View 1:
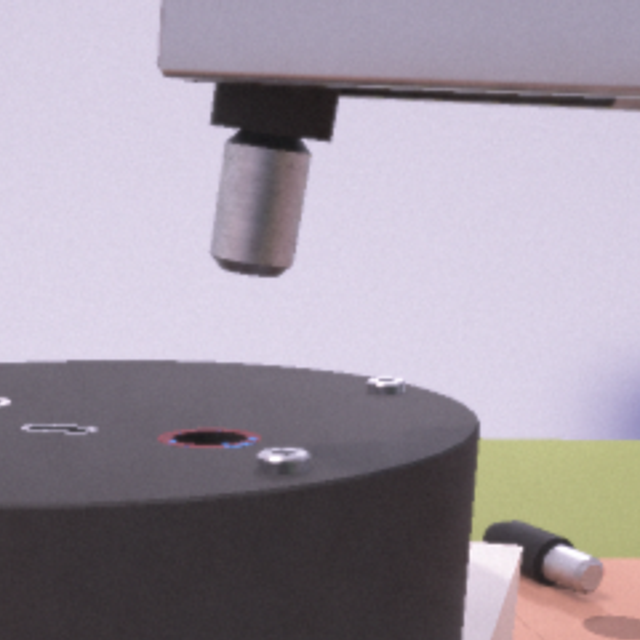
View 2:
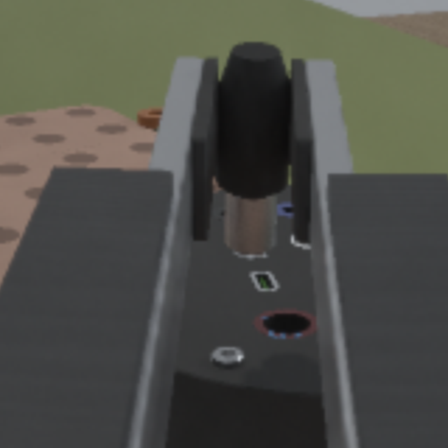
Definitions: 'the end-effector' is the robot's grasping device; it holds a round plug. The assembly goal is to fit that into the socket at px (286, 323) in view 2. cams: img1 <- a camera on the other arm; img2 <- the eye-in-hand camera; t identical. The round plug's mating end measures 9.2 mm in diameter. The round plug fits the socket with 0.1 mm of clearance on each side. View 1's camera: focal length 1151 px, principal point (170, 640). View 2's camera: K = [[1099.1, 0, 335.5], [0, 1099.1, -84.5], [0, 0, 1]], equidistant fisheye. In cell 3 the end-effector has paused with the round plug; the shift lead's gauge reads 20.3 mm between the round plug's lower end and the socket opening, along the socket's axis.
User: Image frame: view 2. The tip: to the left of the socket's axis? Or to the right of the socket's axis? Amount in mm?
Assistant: left, 7.1 mm
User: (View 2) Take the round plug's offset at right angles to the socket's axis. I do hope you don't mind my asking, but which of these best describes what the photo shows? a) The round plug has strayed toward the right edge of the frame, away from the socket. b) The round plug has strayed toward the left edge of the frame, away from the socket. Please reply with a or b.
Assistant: b
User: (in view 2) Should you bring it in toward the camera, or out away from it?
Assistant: Out away from it
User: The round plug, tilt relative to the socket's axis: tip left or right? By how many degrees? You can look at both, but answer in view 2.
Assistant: left, 1°
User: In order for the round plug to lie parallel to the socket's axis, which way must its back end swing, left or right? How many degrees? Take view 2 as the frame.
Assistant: left, 1°
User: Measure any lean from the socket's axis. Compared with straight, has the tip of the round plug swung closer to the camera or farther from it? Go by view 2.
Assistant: farther
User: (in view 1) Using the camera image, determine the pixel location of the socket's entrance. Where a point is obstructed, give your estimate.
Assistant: (209, 438)
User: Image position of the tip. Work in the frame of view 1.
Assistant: (249, 272)
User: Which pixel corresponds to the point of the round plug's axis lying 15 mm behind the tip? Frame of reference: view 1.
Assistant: (272, 123)
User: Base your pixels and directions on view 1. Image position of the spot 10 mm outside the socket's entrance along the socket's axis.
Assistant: (209, 356)
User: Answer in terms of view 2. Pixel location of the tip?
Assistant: (250, 247)
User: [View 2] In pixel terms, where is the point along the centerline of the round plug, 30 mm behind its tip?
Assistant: (254, 98)
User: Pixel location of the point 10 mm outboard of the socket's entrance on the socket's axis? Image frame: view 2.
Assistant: (287, 278)
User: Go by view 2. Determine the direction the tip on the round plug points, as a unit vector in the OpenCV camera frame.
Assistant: [-0.05, 0.97, 0.24]
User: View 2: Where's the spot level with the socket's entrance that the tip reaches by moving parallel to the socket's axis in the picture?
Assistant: (249, 345)
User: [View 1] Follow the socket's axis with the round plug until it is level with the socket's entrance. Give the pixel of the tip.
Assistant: (247, 455)
